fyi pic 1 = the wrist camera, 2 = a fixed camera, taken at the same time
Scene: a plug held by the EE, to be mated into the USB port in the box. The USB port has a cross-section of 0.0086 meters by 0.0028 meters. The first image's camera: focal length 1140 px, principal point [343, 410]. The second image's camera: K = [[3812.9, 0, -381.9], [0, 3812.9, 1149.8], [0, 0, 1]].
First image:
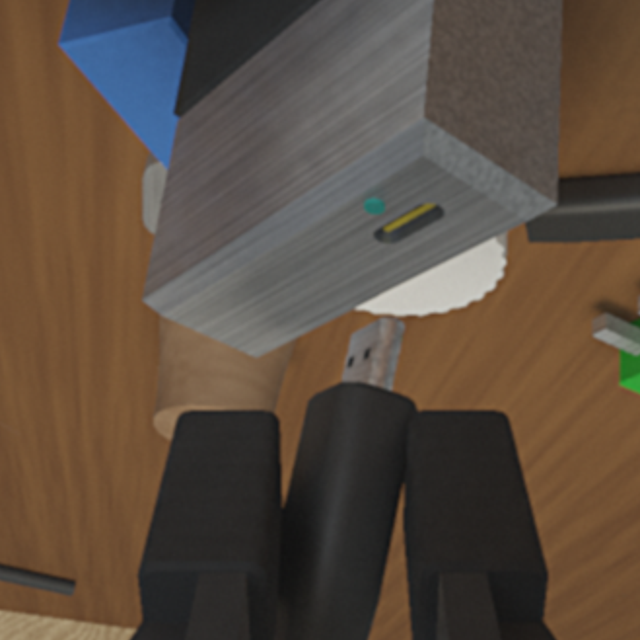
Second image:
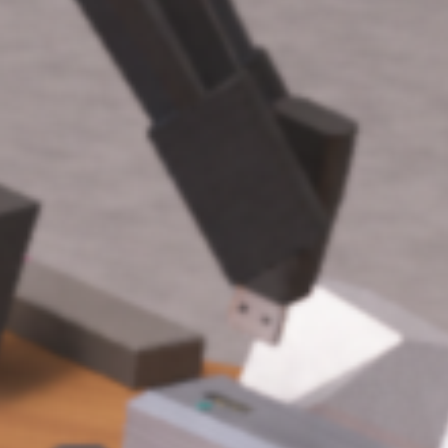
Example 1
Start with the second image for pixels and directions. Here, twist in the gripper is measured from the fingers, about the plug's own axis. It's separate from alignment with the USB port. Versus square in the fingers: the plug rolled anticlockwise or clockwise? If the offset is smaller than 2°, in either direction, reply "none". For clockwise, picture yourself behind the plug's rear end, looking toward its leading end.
clockwise
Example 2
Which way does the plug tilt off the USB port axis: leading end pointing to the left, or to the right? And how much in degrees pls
8° left
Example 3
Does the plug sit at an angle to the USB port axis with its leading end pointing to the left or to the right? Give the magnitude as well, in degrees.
8° left
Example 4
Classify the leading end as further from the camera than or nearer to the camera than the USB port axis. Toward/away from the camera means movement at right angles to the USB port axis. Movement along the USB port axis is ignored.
nearer
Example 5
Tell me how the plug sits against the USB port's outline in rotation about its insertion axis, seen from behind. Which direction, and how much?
Counterclockwise, 15 degrees
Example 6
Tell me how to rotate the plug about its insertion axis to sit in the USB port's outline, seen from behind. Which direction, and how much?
Clockwise, 15 degrees
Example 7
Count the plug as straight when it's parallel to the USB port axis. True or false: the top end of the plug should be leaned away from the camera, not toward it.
True
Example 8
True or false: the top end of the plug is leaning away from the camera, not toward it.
False
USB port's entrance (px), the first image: [408, 224]
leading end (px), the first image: [378, 328]
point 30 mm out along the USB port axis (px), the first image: [381, 528]
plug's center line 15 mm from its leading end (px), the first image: [344, 485]
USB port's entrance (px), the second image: [227, 402]
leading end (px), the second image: [253, 334]
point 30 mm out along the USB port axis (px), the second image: [255, 176]
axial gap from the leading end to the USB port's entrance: 10.0 mm
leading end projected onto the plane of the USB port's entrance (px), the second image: [244, 409]
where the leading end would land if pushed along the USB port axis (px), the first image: [387, 236]
